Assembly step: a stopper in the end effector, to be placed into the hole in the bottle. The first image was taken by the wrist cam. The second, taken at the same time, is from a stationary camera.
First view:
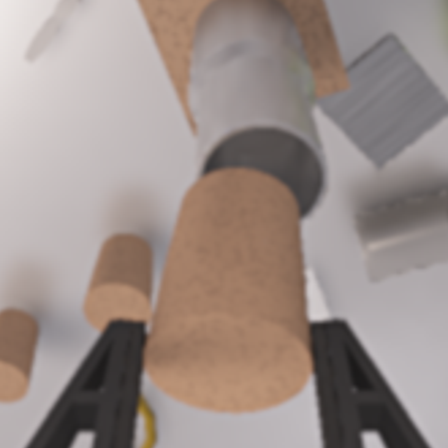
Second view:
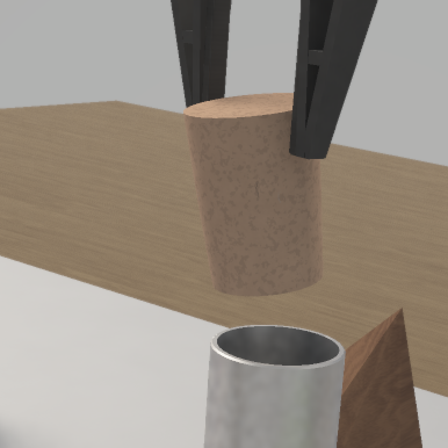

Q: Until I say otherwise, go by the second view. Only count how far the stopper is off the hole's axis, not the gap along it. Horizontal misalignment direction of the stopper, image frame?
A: left
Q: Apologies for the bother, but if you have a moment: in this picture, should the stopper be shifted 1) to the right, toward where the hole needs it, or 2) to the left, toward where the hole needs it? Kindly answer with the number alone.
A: 1
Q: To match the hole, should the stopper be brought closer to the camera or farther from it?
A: Closer
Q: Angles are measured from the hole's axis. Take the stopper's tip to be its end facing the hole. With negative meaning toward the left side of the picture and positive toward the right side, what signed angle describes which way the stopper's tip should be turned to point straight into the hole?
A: -9.7°
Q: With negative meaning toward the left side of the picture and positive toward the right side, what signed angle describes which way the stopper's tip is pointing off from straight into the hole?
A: +9.7°
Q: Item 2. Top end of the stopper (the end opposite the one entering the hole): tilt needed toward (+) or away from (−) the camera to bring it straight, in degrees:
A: -2.1°
